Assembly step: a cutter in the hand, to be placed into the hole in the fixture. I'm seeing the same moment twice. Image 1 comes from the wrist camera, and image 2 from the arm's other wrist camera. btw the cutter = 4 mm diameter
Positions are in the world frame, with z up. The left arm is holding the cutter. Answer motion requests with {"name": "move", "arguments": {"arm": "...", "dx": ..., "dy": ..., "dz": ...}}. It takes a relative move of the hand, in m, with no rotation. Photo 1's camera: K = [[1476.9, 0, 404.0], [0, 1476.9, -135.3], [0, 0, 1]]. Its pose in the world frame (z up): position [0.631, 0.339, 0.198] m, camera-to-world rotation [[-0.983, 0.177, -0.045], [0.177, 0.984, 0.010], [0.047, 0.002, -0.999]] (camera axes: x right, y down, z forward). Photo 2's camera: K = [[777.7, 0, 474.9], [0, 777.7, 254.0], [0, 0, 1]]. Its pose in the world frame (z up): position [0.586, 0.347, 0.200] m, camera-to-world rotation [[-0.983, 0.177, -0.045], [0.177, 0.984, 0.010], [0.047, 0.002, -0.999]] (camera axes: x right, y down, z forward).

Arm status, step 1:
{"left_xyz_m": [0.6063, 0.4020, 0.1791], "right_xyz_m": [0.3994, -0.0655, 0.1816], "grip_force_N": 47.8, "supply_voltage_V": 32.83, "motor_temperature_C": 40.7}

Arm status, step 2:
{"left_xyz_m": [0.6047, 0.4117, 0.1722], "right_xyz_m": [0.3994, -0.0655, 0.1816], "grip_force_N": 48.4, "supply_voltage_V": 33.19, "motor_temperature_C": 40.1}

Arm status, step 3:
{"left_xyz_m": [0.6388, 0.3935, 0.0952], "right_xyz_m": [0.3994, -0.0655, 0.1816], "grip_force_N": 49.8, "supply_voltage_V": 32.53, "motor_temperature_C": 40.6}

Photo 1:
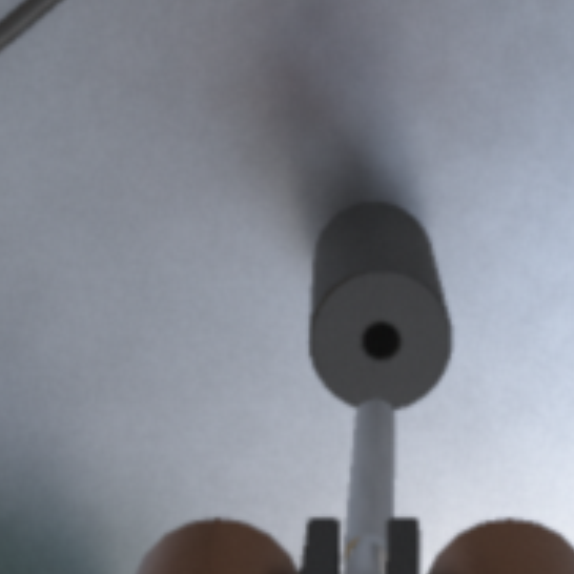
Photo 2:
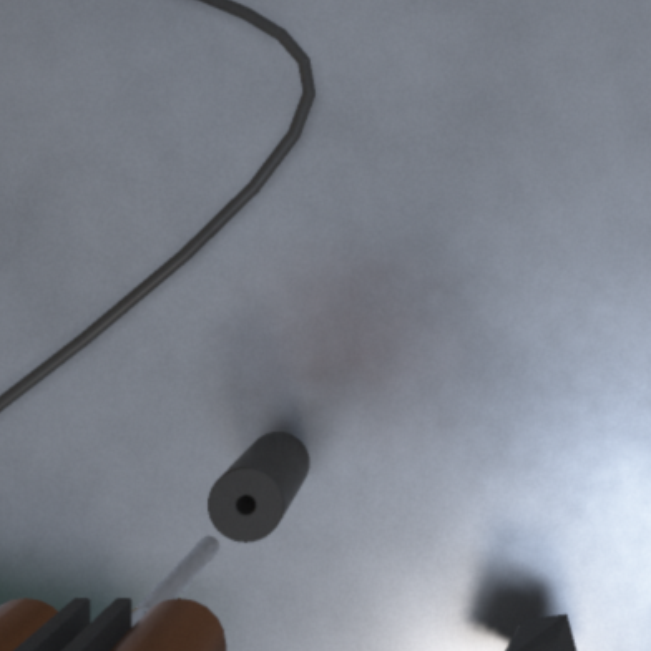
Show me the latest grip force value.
49.8 N
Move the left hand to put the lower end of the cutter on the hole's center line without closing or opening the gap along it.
{"name": "move", "arguments": {"arm": "left", "dx": -0.0013, "dy": -0.0002, "dz": 0.0000}}
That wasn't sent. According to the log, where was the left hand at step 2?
[0.6047, 0.4117, 0.1722]
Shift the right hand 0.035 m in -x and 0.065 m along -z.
{"name": "move", "arguments": {"arm": "right", "dx": -0.0350, "dy": 0.0000, "dz": -0.0650}}
